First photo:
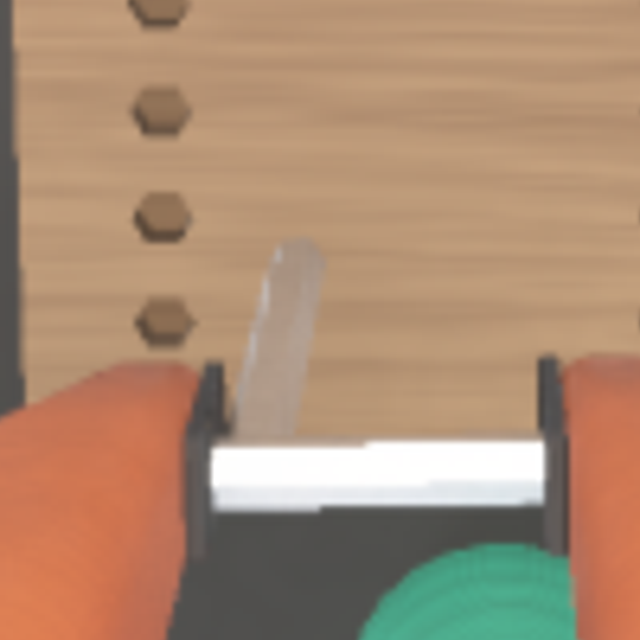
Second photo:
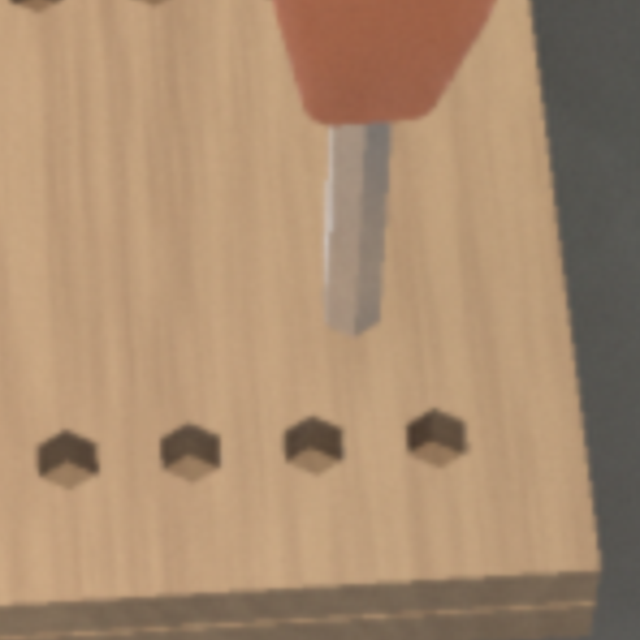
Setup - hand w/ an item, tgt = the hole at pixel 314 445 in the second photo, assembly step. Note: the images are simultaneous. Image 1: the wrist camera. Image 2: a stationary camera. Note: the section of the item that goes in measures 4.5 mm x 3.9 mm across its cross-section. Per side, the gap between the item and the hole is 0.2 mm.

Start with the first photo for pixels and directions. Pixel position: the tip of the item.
(297, 261)
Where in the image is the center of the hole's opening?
(162, 218)
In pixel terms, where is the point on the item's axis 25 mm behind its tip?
(278, 349)
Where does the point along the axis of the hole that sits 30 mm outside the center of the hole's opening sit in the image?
(134, 326)
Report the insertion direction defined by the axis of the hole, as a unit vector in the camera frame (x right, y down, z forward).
[-0.10, -0.22, 0.97]
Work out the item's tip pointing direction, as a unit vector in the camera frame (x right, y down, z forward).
[-0.06, -0.20, 0.98]
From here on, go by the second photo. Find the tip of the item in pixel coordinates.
(351, 311)
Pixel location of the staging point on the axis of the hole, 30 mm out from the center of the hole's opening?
(326, 226)
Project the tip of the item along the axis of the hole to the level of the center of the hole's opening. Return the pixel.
(351, 313)
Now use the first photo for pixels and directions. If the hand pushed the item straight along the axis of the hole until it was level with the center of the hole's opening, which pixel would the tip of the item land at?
(297, 260)
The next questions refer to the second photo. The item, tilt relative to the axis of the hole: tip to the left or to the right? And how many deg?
0.4 deg right
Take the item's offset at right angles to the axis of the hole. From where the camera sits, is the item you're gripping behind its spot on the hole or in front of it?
Behind
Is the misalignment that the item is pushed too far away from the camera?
Yes
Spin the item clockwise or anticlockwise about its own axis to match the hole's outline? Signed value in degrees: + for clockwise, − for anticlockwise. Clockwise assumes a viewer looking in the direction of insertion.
0.7
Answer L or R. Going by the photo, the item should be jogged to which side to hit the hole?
L
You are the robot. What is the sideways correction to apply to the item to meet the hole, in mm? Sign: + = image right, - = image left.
-2.1 mm
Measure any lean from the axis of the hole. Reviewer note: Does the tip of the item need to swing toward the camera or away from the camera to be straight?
The tip needs to swing 2.2° toward the camera.
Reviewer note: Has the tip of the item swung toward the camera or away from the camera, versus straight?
The tip has swung 2.2° away from the camera.
